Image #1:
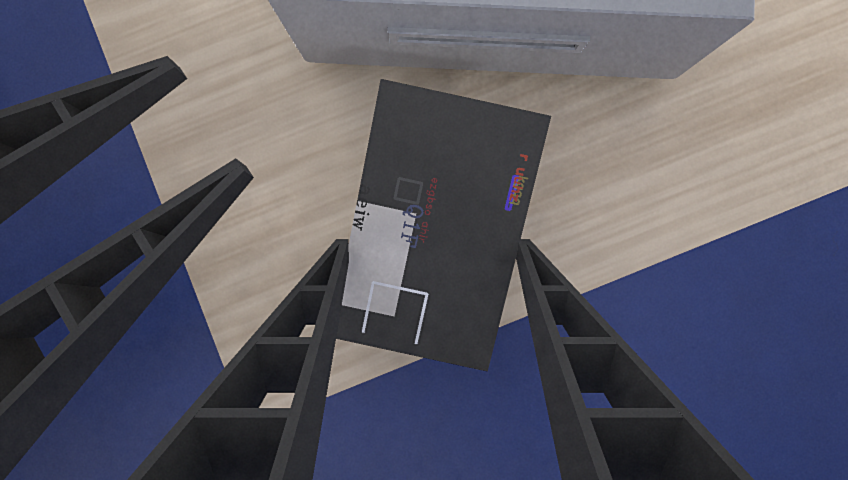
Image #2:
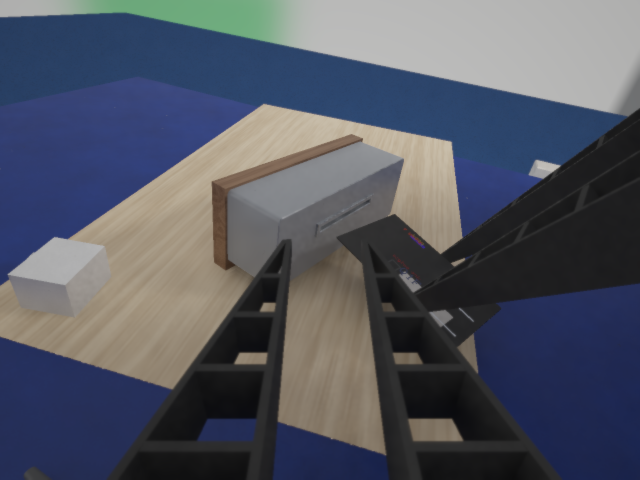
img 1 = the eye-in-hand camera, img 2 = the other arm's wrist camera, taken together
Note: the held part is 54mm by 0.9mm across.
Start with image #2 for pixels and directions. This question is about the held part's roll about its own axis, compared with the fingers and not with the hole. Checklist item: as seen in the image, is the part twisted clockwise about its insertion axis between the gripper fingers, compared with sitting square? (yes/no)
No
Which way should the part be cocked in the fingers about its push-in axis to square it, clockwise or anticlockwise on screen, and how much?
clockwise, 2°
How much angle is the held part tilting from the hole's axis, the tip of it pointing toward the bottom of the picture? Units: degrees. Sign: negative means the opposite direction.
-15
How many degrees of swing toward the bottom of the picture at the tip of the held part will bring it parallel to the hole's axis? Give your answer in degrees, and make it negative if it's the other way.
15
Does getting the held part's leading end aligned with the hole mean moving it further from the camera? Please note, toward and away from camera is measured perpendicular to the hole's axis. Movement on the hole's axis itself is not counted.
Yes
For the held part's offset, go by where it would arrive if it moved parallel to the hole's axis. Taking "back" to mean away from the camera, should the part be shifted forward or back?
back
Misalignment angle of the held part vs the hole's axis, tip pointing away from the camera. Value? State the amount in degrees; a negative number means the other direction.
1
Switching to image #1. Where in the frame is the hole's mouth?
(486,43)
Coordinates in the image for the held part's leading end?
(466,97)
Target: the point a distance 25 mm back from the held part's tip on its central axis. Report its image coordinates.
(448,176)
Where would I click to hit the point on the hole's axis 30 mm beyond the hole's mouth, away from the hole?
(482,137)
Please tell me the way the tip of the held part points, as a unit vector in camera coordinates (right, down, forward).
[0.21, -0.96, -0.17]
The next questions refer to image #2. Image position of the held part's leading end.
(367,224)
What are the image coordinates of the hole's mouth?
(347,214)
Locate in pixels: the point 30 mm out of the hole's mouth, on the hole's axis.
(386,233)
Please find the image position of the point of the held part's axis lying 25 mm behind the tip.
(395,251)
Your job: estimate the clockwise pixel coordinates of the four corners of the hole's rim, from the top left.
(321,227), (370,199), (369,202), (320,231)
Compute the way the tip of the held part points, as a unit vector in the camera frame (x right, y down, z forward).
[-0.62, -0.65, 0.44]
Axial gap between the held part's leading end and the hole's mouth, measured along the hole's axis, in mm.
18.6 mm
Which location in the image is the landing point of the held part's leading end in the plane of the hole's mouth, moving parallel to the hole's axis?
(342,212)
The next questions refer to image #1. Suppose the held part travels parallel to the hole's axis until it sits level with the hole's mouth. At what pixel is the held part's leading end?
(468,38)
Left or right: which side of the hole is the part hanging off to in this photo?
left
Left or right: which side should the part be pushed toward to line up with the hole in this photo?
right
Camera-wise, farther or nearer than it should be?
Nearer
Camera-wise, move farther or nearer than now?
Farther
